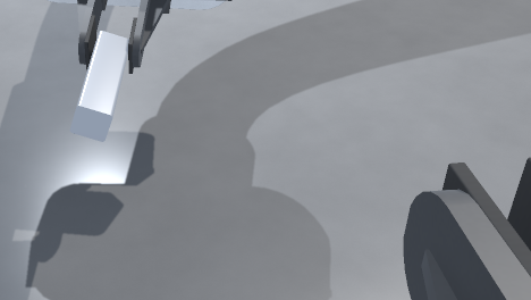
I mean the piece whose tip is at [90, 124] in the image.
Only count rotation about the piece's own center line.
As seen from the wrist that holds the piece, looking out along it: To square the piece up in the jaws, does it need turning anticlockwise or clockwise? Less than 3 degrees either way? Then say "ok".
clockwise
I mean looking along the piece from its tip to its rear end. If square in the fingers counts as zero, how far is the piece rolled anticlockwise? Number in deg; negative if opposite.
-16
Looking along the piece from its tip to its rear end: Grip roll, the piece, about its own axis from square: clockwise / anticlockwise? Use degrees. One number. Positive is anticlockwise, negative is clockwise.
-16
